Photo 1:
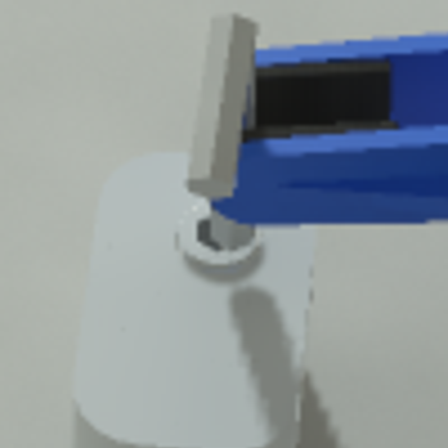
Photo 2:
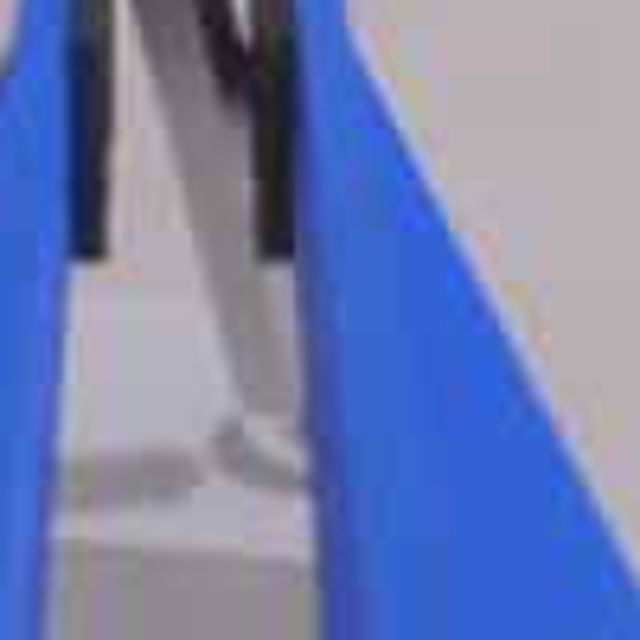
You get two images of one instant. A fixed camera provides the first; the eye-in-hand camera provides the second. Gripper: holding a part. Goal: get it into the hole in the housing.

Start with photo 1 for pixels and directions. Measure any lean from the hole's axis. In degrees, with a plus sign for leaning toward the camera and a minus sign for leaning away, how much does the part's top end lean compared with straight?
+13.4°

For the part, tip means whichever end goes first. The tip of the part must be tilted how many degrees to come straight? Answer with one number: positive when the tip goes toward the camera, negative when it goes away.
+13.4°

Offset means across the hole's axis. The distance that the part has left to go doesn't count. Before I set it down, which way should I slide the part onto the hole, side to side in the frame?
Left

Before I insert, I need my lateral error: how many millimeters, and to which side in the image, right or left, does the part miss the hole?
2.0 mm, right

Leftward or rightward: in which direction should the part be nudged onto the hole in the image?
Leftward

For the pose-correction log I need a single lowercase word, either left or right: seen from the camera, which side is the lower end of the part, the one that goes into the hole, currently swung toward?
right

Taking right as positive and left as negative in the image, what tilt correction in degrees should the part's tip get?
-2.0°

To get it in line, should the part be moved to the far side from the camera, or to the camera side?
To the far side from the camera, 2.3 mm.

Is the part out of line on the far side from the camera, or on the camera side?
On the camera side, 2.3 mm.

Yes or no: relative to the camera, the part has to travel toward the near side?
No
